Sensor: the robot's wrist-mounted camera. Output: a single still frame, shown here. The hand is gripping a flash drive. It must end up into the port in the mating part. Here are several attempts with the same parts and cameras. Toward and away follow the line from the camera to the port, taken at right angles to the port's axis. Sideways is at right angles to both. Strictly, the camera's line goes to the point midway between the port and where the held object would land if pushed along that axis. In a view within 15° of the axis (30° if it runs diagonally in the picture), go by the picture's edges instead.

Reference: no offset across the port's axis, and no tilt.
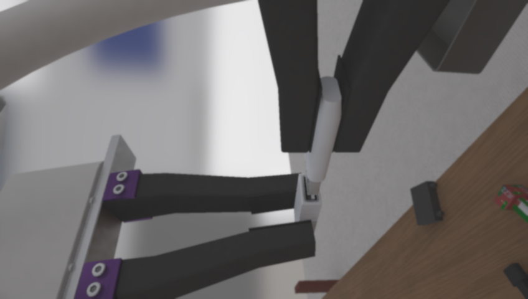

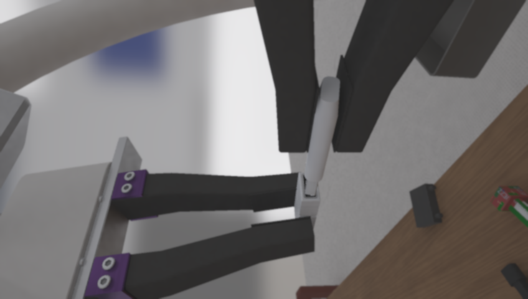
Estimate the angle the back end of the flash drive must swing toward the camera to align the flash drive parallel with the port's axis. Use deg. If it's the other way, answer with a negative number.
-0.9
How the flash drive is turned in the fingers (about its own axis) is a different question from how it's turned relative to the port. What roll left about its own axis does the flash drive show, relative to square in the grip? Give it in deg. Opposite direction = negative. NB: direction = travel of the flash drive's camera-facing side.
11.9

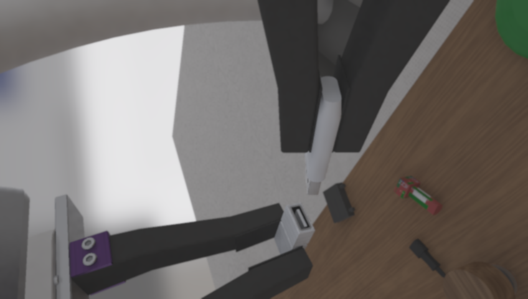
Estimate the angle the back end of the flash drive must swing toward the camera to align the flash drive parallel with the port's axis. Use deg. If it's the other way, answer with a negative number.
-7.6
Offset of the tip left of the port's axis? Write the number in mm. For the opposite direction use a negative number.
2
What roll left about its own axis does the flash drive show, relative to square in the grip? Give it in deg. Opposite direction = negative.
0.0
